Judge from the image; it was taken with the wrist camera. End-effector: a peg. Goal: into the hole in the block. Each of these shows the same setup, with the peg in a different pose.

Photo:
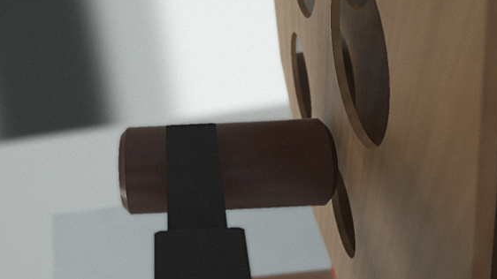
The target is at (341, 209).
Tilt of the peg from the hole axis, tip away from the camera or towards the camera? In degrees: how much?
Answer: 8° away

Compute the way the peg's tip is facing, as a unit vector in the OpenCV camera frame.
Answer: [1.00, -0.05, 0.01]

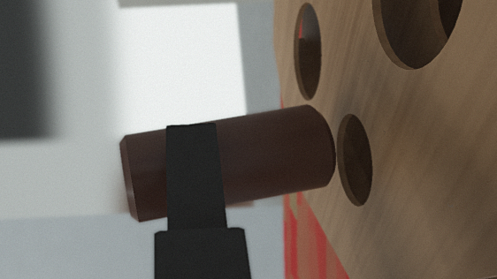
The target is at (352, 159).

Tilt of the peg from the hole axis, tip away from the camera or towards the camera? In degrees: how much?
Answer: 6° away

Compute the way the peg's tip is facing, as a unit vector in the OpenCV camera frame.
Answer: [0.98, -0.16, 0.12]

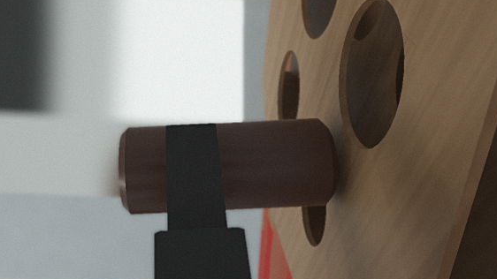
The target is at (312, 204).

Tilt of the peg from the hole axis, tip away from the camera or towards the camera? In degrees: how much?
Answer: 1° towards

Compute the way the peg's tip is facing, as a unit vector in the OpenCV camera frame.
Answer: [1.00, -0.05, 0.01]

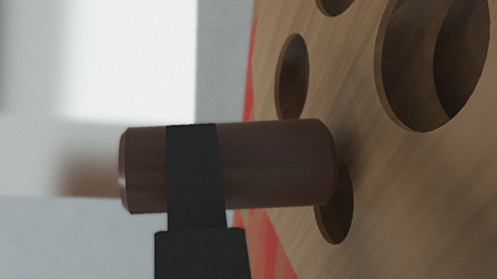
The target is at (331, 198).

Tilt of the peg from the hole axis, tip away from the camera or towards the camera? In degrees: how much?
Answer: 8° towards

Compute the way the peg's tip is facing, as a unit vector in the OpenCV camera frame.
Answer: [1.00, -0.05, 0.01]

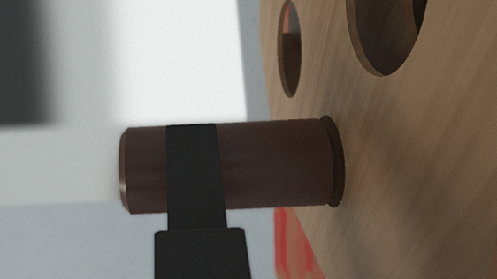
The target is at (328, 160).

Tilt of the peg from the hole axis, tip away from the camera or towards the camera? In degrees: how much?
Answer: 0°

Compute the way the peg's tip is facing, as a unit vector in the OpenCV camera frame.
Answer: [1.00, -0.05, 0.01]

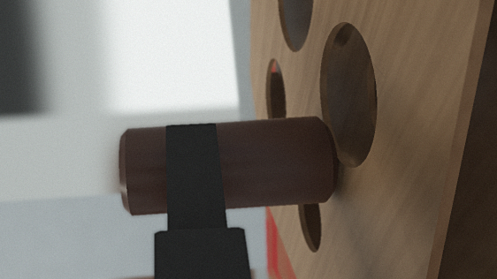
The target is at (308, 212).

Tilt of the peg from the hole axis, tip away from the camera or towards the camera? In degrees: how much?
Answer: 0°

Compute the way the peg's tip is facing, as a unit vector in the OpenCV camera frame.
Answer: [1.00, -0.06, 0.02]

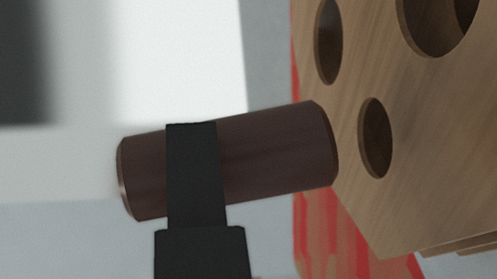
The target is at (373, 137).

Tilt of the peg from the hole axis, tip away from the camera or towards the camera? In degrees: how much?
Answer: 4° towards

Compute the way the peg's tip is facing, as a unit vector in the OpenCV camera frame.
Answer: [0.98, -0.20, -0.05]

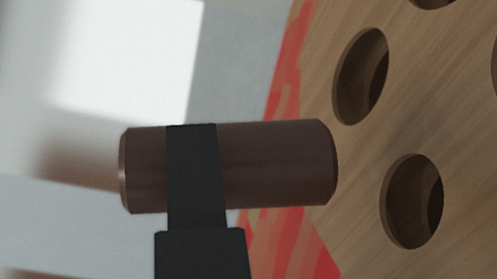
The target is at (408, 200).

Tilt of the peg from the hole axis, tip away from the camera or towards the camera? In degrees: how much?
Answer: 9° towards

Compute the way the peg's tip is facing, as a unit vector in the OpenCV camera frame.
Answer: [1.00, -0.05, 0.01]
